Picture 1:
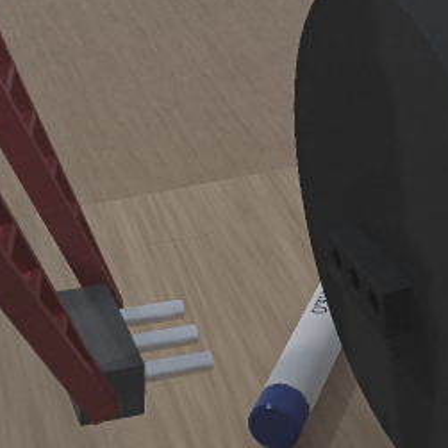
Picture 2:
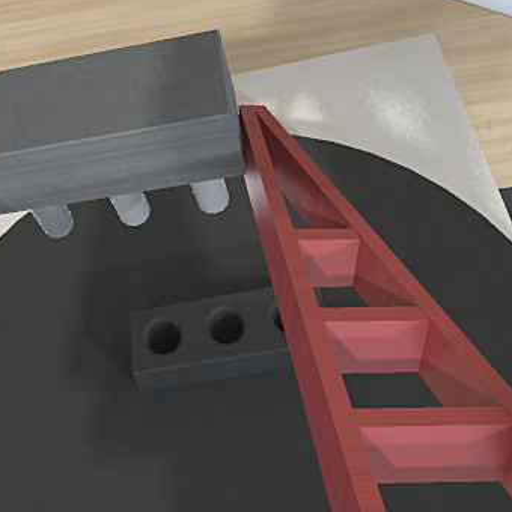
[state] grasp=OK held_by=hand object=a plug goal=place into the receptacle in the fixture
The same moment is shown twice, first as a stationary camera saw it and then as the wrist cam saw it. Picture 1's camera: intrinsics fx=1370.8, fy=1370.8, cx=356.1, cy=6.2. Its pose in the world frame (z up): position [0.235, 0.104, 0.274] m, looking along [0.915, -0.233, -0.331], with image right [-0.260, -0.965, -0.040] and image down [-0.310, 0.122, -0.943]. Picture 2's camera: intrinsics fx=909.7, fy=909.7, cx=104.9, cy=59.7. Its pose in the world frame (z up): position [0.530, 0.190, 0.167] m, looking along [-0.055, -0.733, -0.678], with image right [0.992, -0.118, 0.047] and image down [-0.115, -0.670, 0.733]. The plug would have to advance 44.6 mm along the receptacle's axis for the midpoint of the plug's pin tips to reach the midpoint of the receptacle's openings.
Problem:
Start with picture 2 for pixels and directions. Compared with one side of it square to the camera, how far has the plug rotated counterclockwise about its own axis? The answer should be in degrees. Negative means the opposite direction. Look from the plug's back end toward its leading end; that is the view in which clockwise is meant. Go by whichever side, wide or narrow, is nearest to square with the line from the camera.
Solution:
-20
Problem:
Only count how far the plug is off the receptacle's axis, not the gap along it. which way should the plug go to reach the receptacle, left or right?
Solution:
right
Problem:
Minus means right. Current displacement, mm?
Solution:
6.6 mm
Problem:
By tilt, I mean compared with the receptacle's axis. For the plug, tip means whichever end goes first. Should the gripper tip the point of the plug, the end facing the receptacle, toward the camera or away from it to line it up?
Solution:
Toward the camera
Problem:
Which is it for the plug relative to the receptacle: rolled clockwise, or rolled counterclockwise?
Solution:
Clockwise
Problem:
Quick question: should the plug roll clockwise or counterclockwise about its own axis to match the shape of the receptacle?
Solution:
Counterclockwise
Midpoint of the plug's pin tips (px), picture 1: x=195, y=334
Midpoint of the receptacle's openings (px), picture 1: x=354, y=282
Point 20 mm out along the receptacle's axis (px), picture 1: x=281, y=301
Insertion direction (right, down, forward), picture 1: [0.92, -0.17, 0.36]
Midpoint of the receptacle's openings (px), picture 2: x=225, y=325
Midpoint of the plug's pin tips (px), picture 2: x=134, y=211
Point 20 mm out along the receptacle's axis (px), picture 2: x=205, y=274
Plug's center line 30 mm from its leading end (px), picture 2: x=81, y=106
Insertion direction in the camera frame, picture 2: [0.26, 0.65, 0.72]
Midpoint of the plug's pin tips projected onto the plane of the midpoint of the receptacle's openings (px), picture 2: x=192, y=337
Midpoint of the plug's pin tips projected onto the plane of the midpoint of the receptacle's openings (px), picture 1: x=364, y=289
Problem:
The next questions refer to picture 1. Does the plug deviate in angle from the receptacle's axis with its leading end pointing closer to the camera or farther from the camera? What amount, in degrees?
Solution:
Farther, 3 degrees
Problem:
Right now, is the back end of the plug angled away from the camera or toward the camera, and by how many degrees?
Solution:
Toward the camera, 3 degrees
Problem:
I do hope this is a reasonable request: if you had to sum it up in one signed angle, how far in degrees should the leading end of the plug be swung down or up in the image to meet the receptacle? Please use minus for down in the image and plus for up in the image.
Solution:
+5°
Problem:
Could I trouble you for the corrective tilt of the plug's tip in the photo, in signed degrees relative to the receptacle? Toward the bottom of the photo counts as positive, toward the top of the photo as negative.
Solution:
-5°
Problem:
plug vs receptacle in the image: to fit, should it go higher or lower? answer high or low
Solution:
high
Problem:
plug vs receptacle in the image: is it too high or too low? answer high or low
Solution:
low
